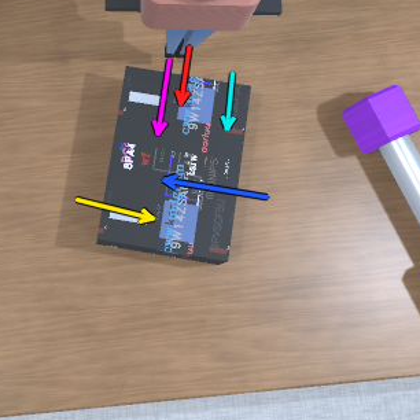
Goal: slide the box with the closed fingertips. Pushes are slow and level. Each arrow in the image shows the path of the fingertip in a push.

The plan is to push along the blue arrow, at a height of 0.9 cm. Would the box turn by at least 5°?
Yes
